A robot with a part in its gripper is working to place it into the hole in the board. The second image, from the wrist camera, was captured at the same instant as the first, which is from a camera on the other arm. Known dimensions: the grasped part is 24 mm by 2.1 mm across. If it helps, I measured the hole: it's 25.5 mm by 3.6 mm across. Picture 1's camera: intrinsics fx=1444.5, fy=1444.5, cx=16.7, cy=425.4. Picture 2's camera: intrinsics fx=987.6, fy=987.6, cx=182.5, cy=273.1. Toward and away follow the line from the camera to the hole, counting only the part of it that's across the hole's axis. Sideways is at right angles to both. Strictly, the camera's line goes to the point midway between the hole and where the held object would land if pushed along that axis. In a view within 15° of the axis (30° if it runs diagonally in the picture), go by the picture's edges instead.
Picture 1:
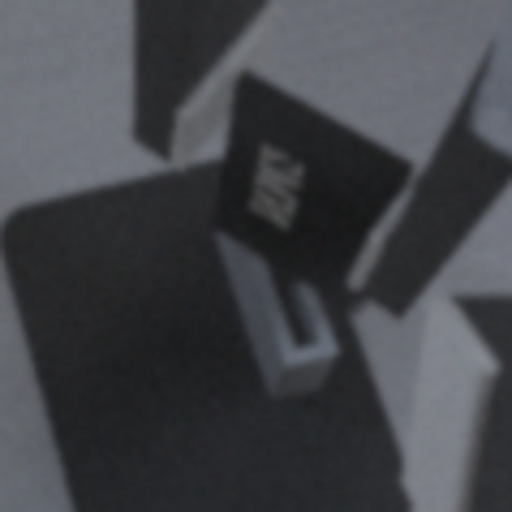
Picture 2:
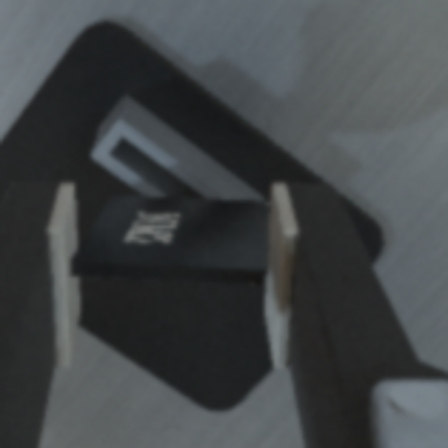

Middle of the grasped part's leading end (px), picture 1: (288, 266)
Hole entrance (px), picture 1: (279, 265)
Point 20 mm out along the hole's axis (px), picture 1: (302, 198)
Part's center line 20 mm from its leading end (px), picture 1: (309, 179)
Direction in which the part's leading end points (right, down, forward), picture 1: [0.03, 0.45, 0.89]
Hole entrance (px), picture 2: (182, 194)
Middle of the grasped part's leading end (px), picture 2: (192, 204)
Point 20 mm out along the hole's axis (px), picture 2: (180, 247)
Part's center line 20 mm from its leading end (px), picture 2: (177, 244)
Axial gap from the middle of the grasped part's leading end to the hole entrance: 3 mm
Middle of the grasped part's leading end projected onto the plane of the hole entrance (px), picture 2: (192, 198)
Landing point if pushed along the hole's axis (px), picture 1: (285, 274)

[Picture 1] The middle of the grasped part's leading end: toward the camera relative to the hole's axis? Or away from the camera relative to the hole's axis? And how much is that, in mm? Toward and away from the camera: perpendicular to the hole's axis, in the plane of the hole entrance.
1 mm toward

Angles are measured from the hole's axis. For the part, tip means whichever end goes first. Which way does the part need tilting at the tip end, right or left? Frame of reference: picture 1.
Left

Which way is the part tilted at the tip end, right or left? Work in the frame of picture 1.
Right

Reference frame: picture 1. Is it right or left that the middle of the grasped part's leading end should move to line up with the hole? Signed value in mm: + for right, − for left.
-1

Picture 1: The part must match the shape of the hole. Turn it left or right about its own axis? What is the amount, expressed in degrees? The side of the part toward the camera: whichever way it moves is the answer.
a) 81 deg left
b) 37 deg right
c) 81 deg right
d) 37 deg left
d

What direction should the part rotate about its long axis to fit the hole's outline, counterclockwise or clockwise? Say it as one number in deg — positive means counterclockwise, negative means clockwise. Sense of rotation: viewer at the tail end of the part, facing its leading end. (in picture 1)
-37

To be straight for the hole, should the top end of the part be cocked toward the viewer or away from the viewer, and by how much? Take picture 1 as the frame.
Toward the viewer, 7°

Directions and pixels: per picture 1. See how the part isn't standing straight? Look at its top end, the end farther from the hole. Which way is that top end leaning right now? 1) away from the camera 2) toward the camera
1

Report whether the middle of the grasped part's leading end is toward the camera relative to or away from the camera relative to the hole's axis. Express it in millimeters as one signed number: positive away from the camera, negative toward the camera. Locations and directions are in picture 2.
1
